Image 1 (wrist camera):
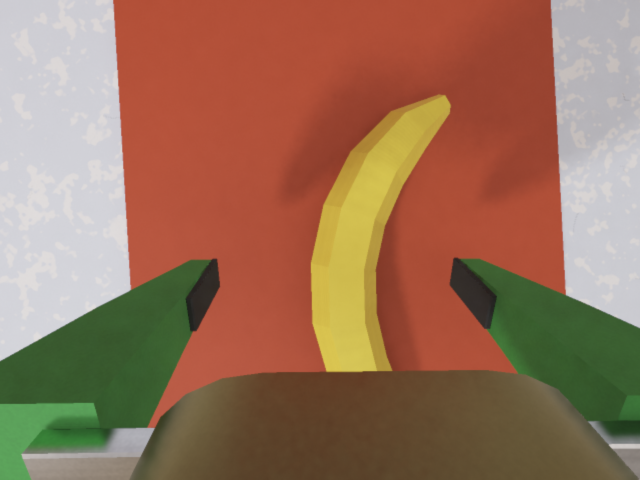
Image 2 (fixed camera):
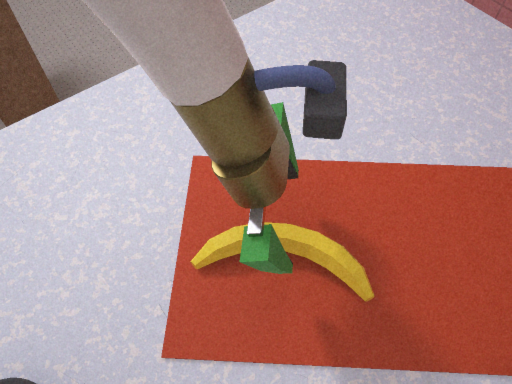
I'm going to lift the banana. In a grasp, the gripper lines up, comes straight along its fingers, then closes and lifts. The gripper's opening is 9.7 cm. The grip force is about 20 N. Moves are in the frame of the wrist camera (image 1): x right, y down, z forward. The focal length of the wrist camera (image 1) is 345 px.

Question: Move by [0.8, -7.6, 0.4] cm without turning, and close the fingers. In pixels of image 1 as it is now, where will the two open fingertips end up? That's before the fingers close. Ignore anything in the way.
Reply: [240, 93] and [464, 95]

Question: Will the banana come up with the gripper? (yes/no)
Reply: no
